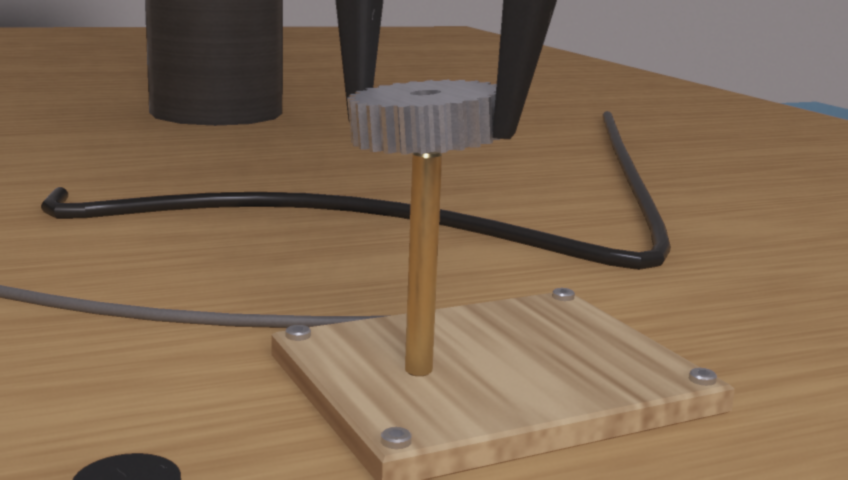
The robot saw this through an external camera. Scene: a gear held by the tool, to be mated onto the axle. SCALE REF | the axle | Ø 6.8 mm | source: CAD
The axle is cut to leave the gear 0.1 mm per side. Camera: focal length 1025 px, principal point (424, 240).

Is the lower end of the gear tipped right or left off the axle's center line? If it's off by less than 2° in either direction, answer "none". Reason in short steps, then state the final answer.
Lower end at (428, 136)
10 mm back along its center line: (425, 92)
If it were straight, that would be at (429, 92)
The difference has a component of 4.3 px left
At about 4.48 px/mm, that's 4.3 / 4.48 = 1.0 mm
Its top leans asin(1.0 / 10) = 6° that way, so its lower end points right
Answer: right
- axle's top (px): (427, 151)
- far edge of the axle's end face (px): (427, 148)
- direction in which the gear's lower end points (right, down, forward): [0.06, 0.95, 0.30]
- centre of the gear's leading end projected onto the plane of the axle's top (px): (427, 151)
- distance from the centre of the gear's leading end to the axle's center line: 0.0 mm
